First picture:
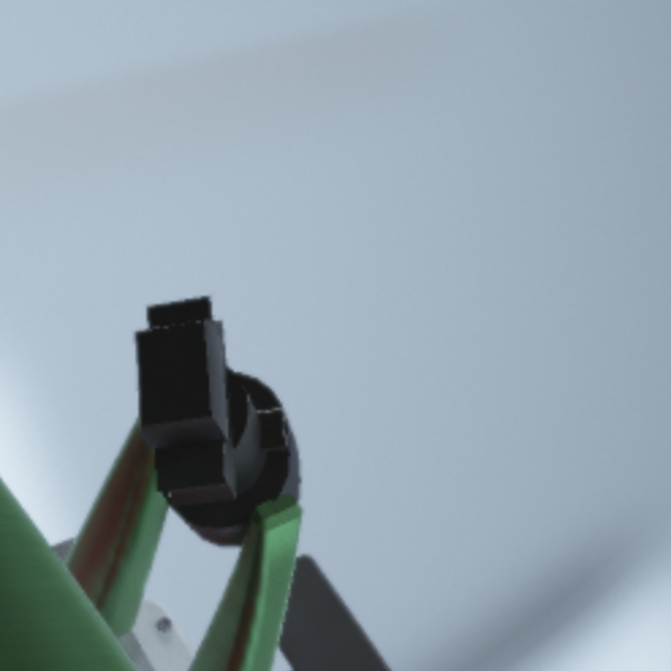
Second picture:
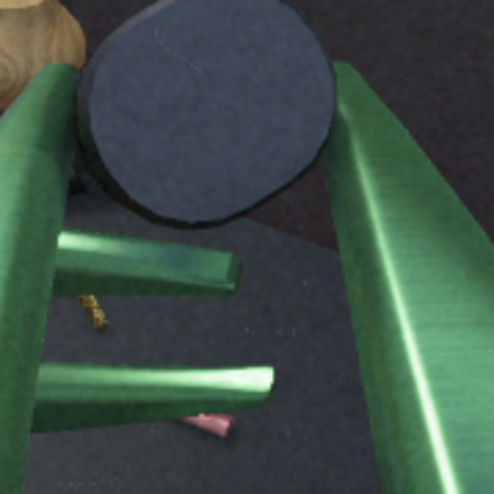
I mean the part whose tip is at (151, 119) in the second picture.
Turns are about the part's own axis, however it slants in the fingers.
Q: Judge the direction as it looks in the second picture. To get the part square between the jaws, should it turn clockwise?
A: yes
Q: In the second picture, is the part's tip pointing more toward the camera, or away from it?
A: away
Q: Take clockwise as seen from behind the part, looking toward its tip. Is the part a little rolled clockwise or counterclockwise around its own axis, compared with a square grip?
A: counterclockwise
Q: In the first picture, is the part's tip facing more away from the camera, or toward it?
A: toward
